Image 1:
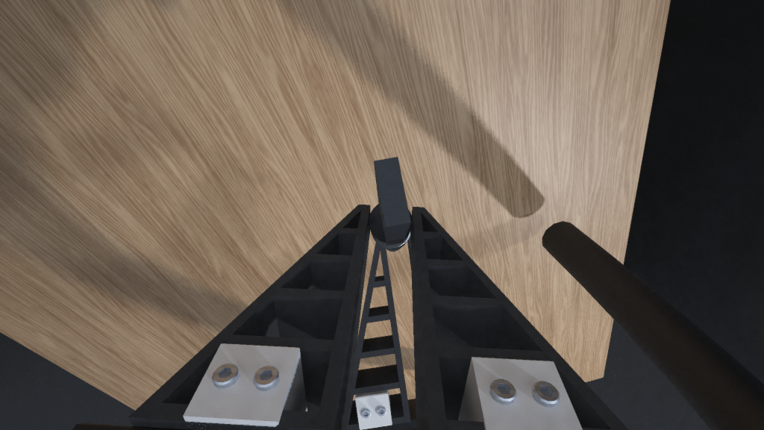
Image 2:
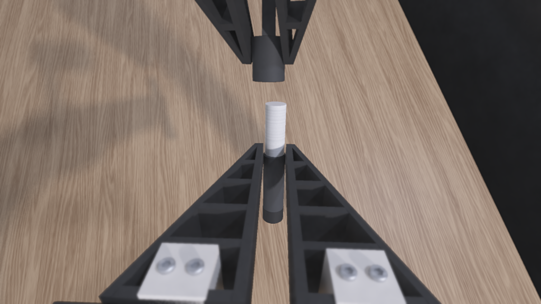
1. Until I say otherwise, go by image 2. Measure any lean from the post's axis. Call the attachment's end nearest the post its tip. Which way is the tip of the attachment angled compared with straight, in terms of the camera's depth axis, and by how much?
Toward the camera, 3.0°
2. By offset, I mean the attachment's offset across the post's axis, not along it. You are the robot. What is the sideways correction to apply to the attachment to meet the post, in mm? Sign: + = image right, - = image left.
+4 mm
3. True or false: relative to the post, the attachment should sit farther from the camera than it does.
False
